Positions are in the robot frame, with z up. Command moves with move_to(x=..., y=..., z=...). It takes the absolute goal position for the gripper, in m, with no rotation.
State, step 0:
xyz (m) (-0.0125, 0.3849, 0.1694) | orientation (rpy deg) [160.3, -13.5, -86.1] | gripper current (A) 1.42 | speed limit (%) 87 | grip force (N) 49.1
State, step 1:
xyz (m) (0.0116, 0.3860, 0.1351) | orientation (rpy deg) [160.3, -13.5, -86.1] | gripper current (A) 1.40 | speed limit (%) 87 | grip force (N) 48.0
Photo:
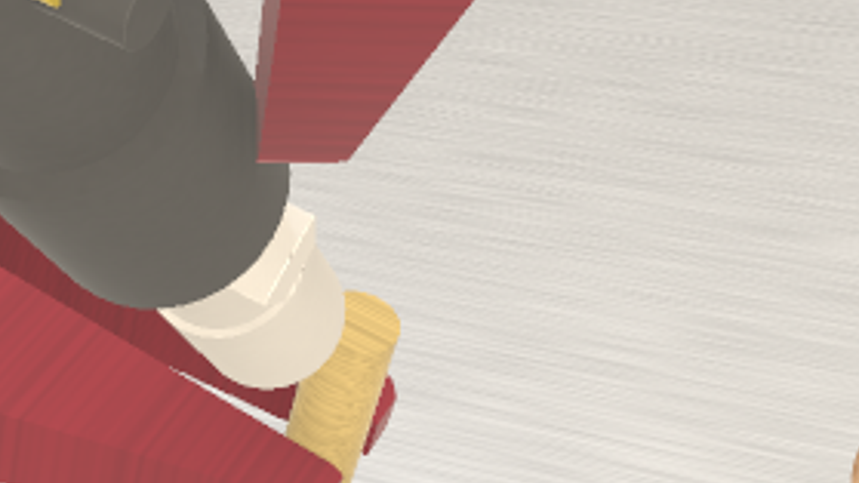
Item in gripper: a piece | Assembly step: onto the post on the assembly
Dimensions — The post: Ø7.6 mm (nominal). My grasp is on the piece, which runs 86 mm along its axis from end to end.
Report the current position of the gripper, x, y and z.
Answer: (0.0116, 0.3860, 0.1351)
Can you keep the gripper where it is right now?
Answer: move_to(x=0.0116, y=0.3860, z=0.1351)
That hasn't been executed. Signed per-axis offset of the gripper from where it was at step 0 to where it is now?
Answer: (0.0241, 0.0011, -0.0343)
